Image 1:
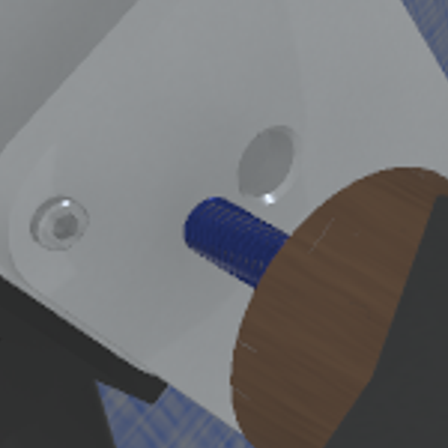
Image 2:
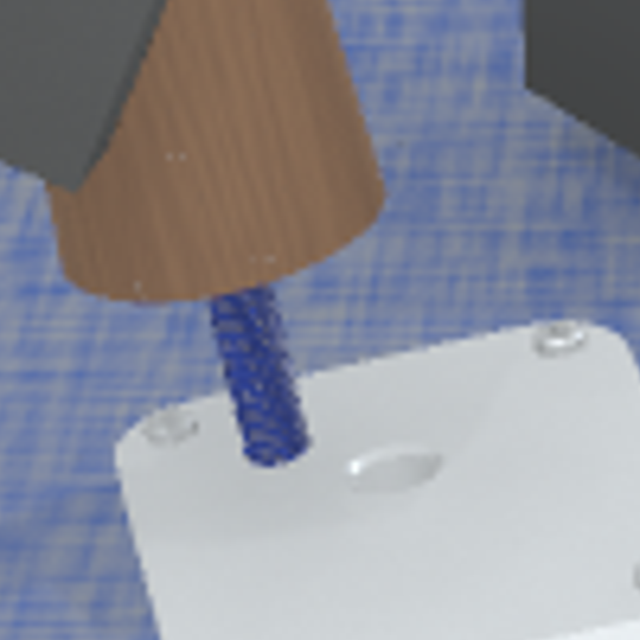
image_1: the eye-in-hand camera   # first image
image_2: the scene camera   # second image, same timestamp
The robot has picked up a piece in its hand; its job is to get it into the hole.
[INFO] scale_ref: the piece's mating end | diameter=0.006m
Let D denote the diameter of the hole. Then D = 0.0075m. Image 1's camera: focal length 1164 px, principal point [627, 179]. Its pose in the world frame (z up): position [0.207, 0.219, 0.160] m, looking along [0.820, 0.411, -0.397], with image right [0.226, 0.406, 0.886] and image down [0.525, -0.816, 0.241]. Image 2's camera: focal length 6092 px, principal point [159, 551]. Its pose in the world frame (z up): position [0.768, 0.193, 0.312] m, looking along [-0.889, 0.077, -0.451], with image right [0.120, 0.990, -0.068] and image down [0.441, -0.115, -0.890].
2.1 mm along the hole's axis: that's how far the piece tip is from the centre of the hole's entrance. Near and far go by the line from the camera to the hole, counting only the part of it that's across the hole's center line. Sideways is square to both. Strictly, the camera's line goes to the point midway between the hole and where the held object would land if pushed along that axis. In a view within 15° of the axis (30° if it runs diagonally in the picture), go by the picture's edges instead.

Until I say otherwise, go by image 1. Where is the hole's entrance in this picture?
[271, 165]

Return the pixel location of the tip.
[207, 223]

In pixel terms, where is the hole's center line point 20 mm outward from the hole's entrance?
[415, 234]

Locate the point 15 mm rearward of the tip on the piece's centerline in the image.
[311, 285]

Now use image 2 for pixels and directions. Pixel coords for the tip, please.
[278, 451]

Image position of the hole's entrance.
[393, 468]

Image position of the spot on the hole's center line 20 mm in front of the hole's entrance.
[353, 263]

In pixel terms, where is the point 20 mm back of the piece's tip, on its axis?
[228, 246]

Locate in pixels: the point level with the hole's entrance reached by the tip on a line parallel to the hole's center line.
[283, 472]

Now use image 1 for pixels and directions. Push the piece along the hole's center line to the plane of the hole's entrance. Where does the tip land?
[193, 216]

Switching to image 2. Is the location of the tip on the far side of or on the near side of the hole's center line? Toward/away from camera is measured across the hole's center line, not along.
far side

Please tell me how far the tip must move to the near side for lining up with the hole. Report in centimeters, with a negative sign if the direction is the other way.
+0.35

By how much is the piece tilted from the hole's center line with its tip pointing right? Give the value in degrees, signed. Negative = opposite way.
+2.3

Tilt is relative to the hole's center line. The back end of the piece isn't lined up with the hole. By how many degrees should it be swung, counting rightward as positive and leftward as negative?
+2.3°
